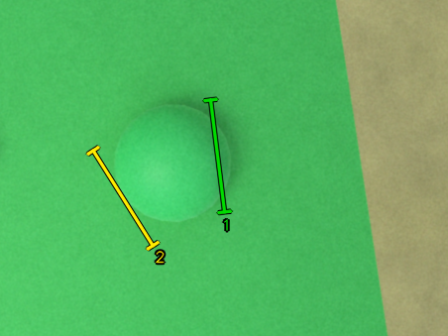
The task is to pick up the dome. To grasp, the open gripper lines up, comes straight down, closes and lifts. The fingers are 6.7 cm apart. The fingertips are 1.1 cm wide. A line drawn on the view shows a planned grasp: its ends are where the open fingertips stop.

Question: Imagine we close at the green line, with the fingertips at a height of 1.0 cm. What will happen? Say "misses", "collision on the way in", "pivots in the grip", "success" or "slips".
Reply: slips
